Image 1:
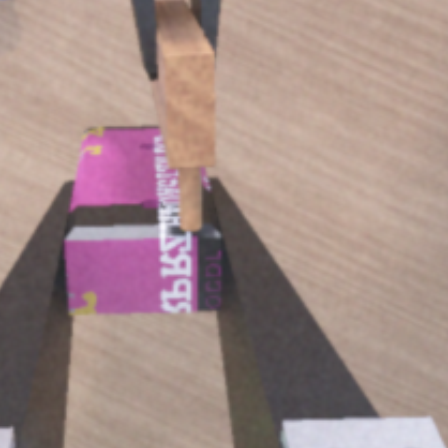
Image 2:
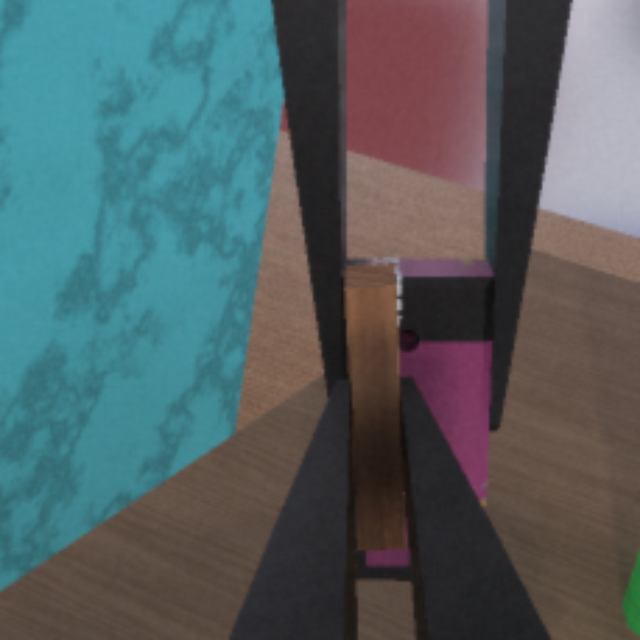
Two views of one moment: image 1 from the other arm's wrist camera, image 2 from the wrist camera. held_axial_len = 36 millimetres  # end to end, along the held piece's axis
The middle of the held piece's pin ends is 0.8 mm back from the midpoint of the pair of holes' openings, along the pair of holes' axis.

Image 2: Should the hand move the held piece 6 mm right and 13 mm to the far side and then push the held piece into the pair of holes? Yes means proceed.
No. Turn the held piece 2° clockwise, as seen from its rear end. Then make that move, and slide it straight in.
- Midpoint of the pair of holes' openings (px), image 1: [150, 172]
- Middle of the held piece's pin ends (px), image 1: [181, 190]
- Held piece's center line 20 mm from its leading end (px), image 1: [178, 99]
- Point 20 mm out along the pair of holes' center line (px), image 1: [148, 86]
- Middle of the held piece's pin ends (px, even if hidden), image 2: [374, 365]
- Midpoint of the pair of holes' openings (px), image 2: [406, 425]
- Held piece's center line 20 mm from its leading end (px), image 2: [375, 395]
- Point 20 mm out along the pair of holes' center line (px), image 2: [407, 464]
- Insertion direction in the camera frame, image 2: [-0.01, -0.30, 0.95]
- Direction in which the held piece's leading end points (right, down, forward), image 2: [-0.03, -0.27, 0.96]
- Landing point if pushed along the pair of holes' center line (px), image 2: [374, 364]
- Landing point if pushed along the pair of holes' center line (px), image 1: [181, 193]
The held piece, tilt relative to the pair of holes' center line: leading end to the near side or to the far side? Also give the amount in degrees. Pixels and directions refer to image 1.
2° to the far side
